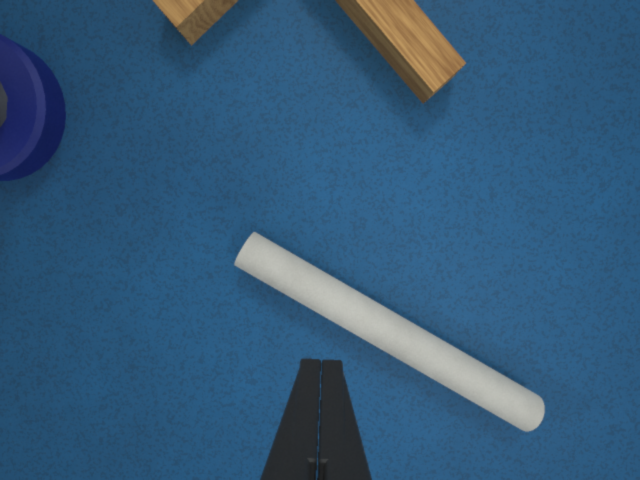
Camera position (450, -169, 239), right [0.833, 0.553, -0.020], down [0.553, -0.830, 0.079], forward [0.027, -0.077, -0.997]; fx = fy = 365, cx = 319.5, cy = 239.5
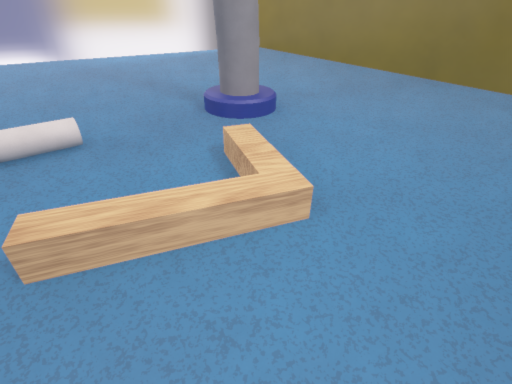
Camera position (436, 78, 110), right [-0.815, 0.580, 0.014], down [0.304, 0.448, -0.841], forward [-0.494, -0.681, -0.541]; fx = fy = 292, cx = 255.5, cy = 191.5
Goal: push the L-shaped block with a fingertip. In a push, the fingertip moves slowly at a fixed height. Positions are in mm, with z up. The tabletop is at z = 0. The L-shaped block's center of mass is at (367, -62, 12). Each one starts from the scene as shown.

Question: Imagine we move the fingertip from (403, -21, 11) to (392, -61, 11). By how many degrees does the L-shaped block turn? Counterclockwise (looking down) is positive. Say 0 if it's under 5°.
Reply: -19

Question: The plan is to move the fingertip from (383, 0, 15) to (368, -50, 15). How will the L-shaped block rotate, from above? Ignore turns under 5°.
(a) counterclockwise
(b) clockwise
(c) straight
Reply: c

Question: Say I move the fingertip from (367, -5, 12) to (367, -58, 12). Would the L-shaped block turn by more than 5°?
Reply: No

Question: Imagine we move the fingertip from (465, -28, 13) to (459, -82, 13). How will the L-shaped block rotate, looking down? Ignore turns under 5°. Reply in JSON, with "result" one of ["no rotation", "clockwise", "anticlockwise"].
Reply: {"result": "clockwise"}

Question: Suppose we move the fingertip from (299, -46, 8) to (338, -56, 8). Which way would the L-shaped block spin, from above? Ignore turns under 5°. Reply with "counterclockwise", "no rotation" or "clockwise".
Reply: no rotation

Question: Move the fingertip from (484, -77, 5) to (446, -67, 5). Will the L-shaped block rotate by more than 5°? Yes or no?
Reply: No

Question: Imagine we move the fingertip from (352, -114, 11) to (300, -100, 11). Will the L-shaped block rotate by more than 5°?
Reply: Yes.

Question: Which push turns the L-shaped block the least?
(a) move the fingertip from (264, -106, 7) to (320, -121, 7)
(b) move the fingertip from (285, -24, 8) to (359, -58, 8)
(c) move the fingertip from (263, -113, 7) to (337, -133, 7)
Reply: (b)
